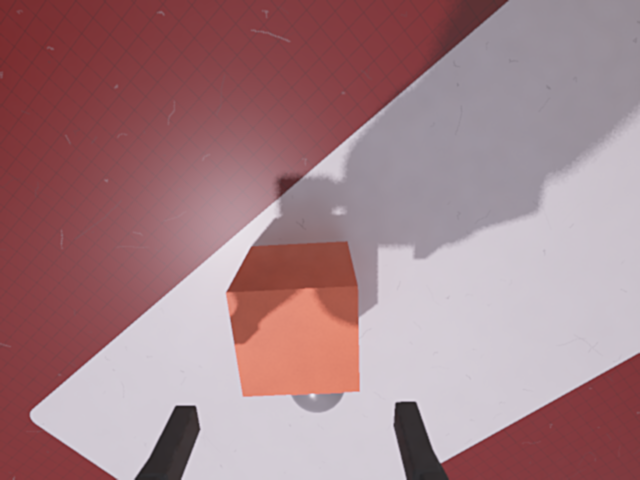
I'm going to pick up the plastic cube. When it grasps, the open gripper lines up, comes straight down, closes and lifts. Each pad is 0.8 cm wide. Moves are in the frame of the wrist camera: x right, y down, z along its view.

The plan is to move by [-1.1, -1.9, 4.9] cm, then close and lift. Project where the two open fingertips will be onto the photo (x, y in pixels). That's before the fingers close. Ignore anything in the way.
[213, 322] and [347, 320]

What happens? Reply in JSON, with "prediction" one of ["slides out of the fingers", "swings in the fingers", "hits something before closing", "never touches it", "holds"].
{"prediction": "hits something before closing"}

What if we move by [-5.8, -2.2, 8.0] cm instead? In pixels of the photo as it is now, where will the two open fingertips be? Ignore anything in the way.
[147, 302] and [259, 300]

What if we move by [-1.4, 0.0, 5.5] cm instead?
[211, 358] and [340, 356]

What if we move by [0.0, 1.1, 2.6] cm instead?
[222, 411] and [379, 408]

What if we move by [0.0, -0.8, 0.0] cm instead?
[199, 393] and [393, 389]

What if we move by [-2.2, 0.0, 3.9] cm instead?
[181, 371] and [324, 368]
